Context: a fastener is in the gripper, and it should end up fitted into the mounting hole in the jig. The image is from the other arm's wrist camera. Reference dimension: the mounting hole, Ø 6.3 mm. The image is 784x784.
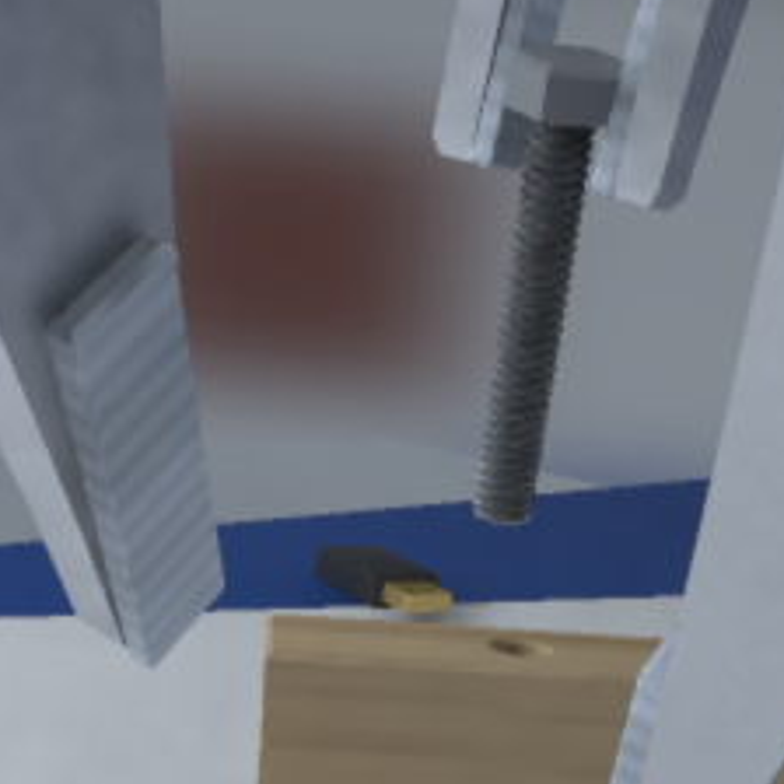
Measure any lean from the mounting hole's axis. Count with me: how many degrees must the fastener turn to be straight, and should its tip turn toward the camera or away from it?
16 degrees, toward the camera.
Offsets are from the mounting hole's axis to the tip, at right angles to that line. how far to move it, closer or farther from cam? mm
farther, 8 mm
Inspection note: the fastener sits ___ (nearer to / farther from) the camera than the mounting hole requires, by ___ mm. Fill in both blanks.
Nearer to, 8 mm
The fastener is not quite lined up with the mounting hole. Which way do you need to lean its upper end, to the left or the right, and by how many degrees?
To the left, 3°
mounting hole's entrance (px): [520, 647]
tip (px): [502, 512]
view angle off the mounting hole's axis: 76°
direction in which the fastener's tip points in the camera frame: [-0.10, 0.82, 0.56]
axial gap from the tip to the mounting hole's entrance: 15 mm
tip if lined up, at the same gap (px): [535, 502]
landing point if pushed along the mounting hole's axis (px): [486, 663]
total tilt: 17°
